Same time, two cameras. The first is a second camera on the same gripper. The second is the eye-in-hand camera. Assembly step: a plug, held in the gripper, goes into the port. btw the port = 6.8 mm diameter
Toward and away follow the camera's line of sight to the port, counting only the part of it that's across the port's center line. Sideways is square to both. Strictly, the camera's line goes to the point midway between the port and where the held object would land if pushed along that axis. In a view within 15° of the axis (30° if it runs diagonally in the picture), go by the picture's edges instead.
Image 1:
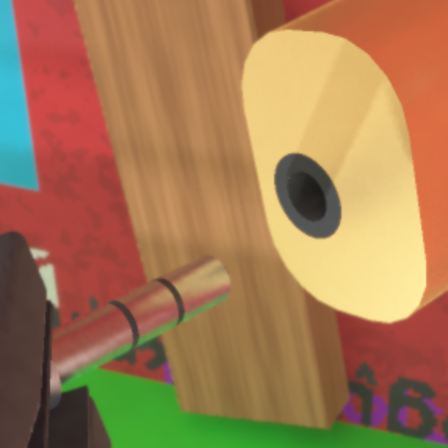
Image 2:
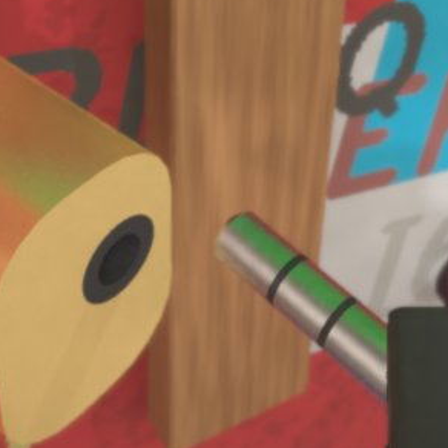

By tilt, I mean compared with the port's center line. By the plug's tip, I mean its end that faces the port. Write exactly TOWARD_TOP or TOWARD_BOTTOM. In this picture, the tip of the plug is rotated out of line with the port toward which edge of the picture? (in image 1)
TOWARD_BOTTOM
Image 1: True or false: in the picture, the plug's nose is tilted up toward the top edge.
False
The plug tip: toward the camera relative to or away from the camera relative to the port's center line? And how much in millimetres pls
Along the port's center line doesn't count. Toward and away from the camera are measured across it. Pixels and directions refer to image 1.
9.4 mm away
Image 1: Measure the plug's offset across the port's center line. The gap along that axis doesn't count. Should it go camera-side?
Yes.
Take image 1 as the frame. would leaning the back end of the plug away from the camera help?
yes
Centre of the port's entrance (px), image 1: [307, 196]
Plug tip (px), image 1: [218, 275]
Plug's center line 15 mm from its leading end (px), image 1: [130, 320]
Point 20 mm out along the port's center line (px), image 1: [187, 266]
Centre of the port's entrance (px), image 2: [119, 259]
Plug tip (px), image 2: [229, 229]
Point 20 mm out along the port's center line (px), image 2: [248, 350]
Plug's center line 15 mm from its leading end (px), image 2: [326, 312]
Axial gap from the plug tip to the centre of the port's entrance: 11.2 mm
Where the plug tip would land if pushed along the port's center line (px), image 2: [158, 183]
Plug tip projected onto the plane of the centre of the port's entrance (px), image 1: [280, 238]
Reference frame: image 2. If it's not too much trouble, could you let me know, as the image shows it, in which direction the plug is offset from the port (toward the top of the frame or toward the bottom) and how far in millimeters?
Toward the top of the frame, 9.5 mm
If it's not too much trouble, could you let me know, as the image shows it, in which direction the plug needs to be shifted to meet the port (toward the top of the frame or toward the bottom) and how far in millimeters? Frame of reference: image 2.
Toward the bottom of the frame, 9.5 mm
